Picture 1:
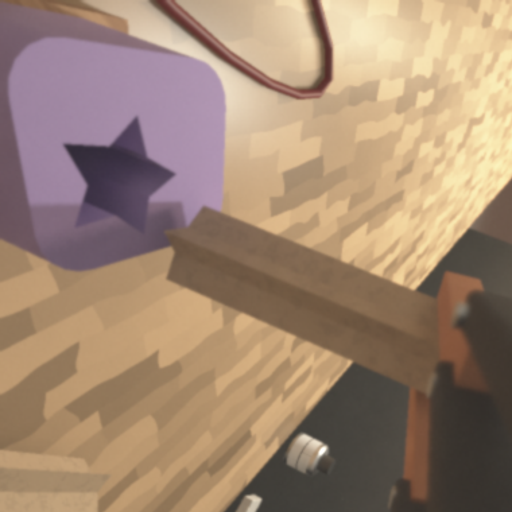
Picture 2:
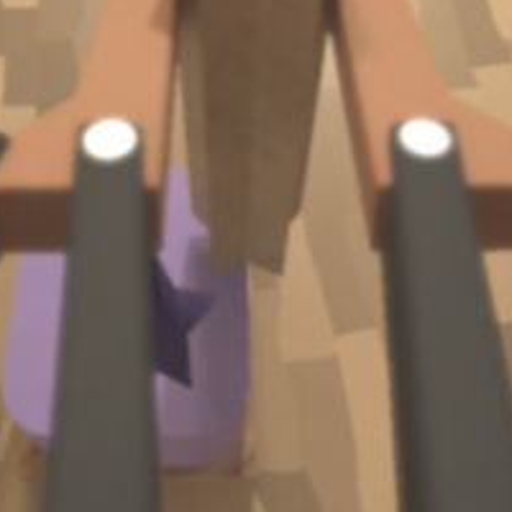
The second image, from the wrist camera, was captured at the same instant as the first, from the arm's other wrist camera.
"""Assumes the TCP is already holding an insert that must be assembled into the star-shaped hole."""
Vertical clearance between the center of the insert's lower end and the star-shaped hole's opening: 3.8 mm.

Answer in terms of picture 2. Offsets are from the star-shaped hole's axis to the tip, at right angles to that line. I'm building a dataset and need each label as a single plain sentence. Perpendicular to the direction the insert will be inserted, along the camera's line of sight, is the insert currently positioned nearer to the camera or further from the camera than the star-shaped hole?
It is positioned further from the camera.
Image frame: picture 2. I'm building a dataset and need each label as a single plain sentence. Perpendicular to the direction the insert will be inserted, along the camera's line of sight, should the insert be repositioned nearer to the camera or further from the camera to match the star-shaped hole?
It should be repositioned nearer to the camera.
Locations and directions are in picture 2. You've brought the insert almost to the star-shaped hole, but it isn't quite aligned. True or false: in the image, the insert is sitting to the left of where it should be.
False
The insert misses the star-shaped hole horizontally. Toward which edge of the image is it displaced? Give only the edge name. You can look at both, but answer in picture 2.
right
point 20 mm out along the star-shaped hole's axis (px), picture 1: [190, 209]
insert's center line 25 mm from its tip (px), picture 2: [248, 179]
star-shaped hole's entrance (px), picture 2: [148, 321]
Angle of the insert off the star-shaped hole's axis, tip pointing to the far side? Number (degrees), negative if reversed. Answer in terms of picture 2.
-1
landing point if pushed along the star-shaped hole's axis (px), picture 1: [183, 241]
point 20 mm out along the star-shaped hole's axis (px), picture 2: [141, 290]
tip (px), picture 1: [193, 246]
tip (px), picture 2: [246, 229]
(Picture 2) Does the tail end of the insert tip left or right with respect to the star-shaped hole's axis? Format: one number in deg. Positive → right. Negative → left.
0
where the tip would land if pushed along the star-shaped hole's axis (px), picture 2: [245, 236]
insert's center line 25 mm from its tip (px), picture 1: [264, 276]
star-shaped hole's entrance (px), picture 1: [123, 180]
